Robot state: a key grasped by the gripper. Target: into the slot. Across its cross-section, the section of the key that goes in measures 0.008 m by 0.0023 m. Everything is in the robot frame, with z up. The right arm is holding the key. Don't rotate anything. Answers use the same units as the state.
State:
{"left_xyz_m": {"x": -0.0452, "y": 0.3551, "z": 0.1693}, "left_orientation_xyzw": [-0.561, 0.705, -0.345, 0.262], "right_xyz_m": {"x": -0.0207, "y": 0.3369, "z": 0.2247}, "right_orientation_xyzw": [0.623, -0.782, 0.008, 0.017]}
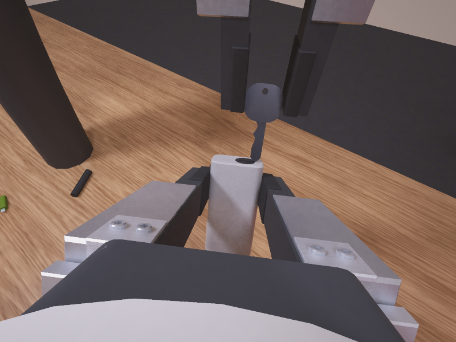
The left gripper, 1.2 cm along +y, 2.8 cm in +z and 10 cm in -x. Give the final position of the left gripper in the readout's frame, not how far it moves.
{"x": -0.1452, "y": 0.3671, "z": 0.1973}
